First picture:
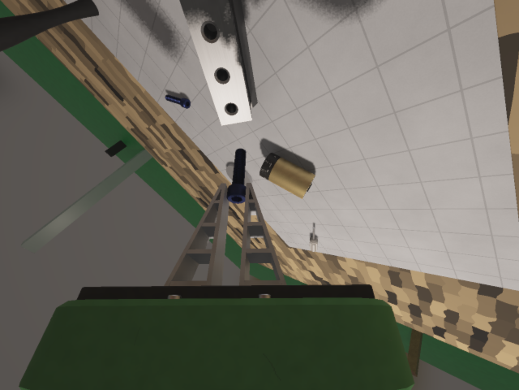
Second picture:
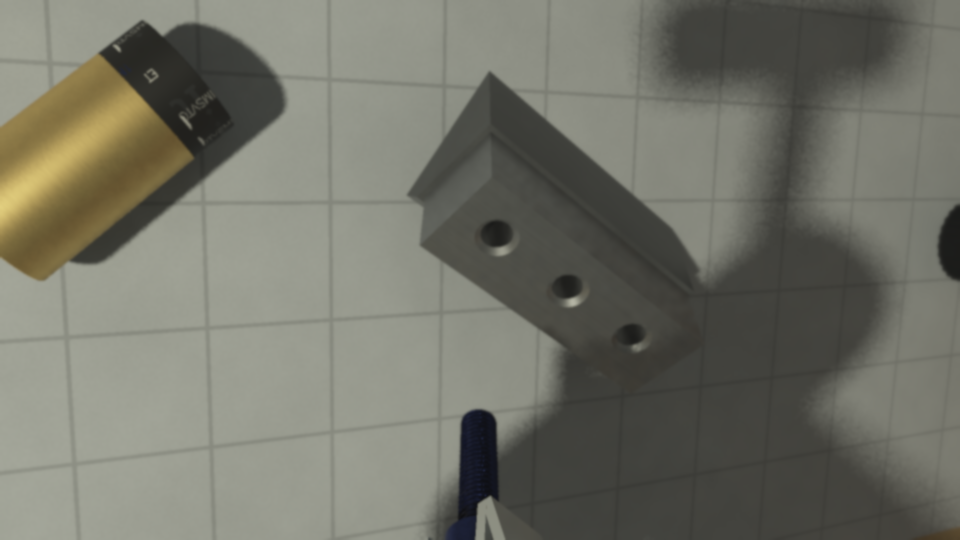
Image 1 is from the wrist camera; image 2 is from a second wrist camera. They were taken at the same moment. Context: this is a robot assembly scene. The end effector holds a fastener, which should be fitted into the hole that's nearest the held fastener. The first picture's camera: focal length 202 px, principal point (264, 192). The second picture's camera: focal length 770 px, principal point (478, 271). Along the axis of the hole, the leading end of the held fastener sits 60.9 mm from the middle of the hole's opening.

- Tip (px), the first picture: (240, 152)
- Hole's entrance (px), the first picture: (231, 109)
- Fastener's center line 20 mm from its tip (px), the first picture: (238, 174)
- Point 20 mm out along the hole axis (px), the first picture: (231, 121)
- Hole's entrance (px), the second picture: (497, 237)
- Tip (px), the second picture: (478, 421)
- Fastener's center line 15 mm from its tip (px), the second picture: (478, 472)
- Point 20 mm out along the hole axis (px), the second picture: (498, 283)
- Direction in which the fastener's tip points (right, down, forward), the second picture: [0.00, -0.50, 0.86]
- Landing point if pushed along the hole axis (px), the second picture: (479, 254)
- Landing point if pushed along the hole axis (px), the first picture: (239, 107)

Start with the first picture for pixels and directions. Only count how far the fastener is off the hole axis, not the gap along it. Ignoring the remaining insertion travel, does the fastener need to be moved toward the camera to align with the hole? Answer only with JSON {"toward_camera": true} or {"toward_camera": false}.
{"toward_camera": false}

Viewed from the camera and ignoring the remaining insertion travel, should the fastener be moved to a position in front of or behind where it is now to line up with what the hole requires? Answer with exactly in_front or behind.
behind

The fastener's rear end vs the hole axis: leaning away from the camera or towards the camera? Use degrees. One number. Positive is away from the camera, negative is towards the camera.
6.3

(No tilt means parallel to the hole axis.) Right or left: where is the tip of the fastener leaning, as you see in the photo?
right

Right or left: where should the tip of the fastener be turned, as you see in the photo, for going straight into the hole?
left

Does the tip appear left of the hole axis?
No

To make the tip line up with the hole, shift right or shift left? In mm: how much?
7.2 mm left

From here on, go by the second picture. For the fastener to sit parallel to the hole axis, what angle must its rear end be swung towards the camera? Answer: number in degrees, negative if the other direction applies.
-7.8

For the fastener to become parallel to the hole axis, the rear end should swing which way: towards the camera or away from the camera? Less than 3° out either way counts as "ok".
Away
